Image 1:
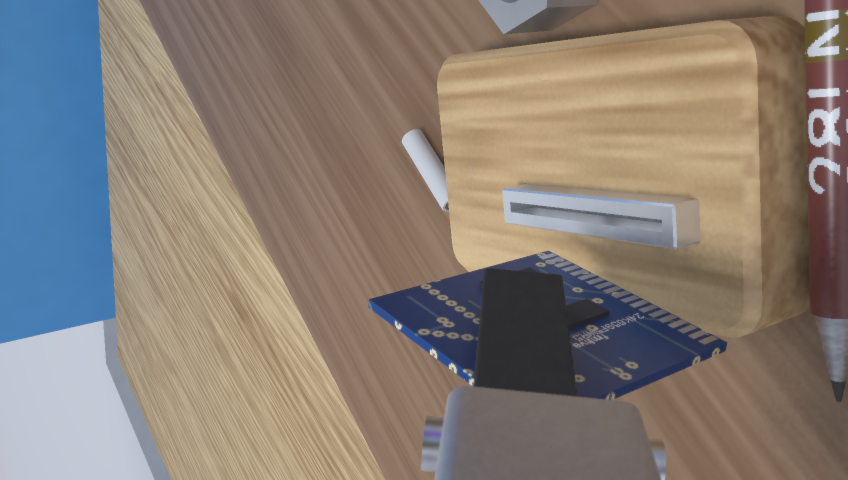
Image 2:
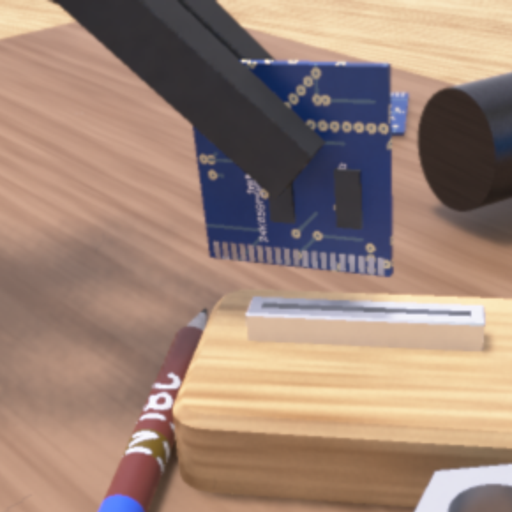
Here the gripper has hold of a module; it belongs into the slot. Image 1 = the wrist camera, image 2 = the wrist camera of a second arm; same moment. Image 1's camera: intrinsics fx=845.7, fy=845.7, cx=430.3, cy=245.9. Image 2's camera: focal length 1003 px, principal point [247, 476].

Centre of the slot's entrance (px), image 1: [578, 215]
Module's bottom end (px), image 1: [629, 295]
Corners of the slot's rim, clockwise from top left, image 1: [510, 201], [661, 219], [662, 232], [510, 212]
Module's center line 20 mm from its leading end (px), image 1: [543, 324]
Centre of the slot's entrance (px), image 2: [364, 309]
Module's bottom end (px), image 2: [298, 265]
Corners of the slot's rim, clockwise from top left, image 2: [263, 302], [470, 311], [470, 316], [261, 307]
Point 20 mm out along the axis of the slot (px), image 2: [367, 211]
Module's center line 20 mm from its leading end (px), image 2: [291, 170]
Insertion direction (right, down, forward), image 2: [0.05, 0.79, 0.61]
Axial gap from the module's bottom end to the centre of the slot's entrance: 3 mm
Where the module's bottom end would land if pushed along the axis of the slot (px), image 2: [298, 277]
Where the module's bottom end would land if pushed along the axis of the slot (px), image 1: [640, 292]

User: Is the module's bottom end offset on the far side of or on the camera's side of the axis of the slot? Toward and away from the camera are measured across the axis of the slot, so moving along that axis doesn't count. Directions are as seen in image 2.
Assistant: Far side

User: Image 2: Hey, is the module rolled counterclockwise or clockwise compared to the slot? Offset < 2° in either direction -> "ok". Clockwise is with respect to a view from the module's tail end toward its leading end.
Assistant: Clockwise

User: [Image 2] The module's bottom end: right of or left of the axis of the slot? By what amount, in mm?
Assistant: 13 mm left

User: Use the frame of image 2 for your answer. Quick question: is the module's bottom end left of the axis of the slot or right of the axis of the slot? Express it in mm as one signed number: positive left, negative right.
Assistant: +13

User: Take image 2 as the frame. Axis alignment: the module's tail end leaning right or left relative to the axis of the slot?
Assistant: Left

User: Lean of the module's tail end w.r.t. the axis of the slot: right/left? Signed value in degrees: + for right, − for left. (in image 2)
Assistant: -3

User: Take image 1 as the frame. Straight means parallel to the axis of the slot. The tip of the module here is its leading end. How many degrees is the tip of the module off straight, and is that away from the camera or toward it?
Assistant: 3°, away from the camera

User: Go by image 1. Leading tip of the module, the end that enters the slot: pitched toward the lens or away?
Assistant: Away
